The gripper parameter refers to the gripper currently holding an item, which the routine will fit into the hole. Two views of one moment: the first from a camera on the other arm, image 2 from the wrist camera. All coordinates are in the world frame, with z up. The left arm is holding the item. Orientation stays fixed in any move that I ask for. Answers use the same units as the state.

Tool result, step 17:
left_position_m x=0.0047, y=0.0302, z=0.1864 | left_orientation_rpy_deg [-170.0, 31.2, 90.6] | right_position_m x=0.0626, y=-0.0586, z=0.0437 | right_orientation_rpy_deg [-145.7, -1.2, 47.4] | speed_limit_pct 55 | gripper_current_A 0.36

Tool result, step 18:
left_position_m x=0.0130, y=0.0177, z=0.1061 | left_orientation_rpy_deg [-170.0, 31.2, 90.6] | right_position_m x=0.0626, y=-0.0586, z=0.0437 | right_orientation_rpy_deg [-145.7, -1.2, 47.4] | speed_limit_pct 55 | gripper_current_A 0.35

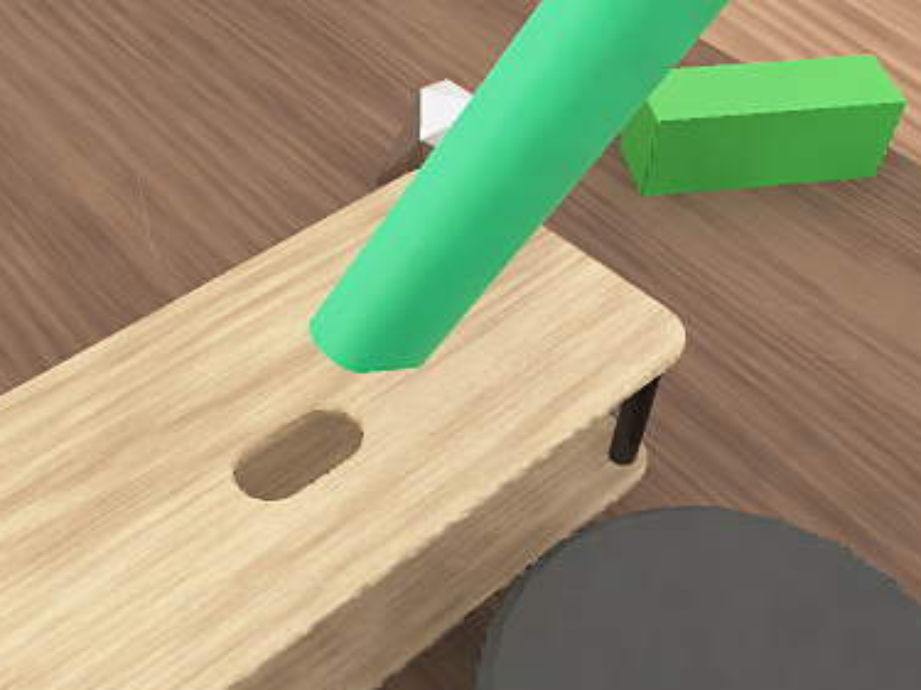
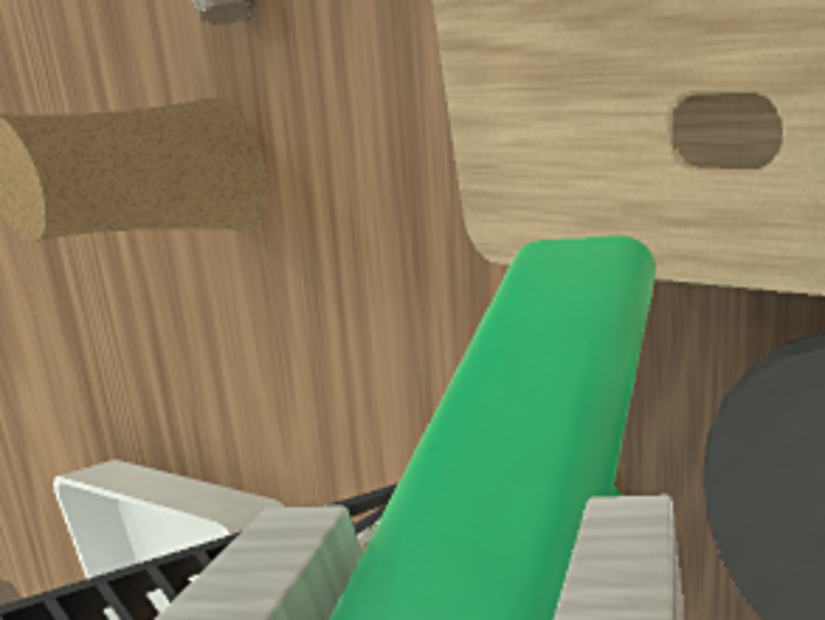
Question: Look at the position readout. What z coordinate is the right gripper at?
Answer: 0.0437 m
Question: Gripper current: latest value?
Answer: 0.35 A
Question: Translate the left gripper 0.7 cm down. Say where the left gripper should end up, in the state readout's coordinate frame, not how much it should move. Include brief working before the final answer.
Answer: Now at x=0.0130, y=0.0177, z=0.1061
Move by x=0.0000, y=0.0000, z=-0.0070
x: 0.0130 + 0.0000 = 0.0130
y: 0.0177 + 0.0000 = 0.0177
z: 0.1061 - 0.0070 = 0.0991
=> x=0.0130, y=0.0177, z=0.0991
